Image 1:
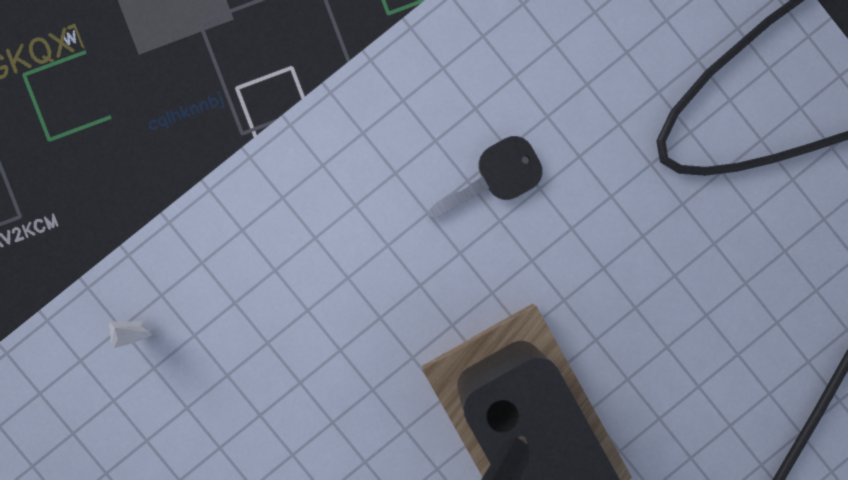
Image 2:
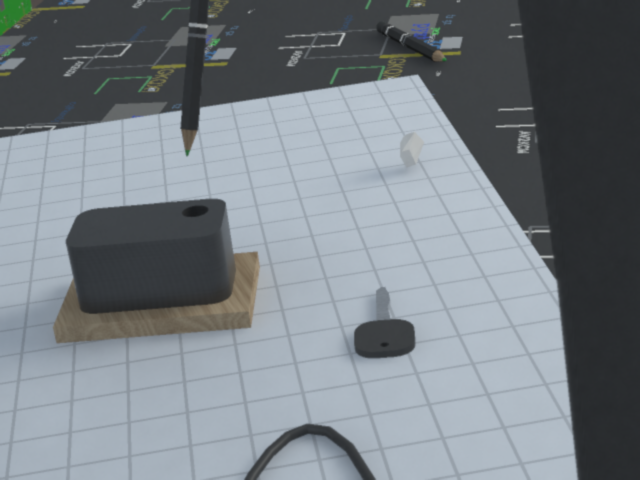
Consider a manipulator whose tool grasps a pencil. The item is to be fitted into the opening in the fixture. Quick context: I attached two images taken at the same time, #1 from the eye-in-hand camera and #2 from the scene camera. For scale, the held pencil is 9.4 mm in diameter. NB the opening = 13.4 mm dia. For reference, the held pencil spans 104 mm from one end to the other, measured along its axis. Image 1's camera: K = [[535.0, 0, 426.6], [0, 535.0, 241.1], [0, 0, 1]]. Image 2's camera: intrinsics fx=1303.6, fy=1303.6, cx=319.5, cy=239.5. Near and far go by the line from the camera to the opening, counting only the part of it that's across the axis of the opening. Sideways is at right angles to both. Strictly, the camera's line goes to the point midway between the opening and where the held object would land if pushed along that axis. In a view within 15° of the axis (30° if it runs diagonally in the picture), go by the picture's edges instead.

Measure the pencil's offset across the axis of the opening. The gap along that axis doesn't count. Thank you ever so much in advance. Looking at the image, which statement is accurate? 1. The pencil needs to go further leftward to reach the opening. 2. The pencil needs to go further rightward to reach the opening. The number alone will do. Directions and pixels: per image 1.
1

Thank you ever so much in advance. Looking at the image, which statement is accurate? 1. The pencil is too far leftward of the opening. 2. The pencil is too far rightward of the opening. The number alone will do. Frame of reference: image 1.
2

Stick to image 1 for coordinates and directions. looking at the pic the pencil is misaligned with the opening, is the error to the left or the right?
to the right

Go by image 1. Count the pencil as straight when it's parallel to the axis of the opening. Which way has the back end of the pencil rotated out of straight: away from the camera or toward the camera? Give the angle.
Toward the camera, 10.7°

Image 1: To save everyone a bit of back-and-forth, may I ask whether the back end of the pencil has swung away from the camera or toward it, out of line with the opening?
Toward

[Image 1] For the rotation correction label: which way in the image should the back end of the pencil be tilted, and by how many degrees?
Right, 18.8°

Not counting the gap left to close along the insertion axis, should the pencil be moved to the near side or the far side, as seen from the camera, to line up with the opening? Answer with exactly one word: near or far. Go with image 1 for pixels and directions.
far
